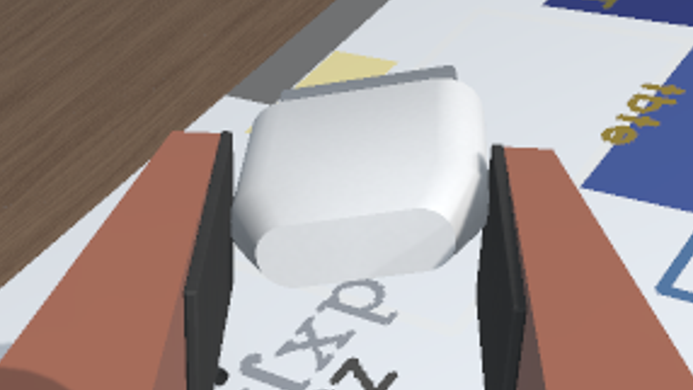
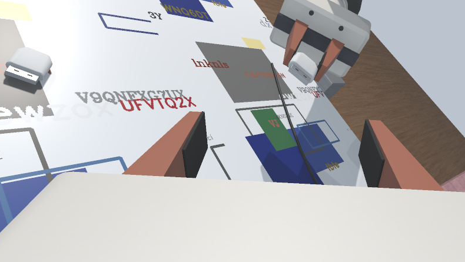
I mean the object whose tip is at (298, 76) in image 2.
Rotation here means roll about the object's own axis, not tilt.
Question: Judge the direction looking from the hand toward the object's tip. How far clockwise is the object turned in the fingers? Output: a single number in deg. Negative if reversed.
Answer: -13
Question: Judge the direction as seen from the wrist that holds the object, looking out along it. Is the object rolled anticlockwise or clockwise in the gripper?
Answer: anticlockwise
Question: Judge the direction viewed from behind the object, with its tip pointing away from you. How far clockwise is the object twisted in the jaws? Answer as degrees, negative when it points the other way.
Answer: -13
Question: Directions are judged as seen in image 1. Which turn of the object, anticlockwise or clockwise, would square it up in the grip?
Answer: clockwise
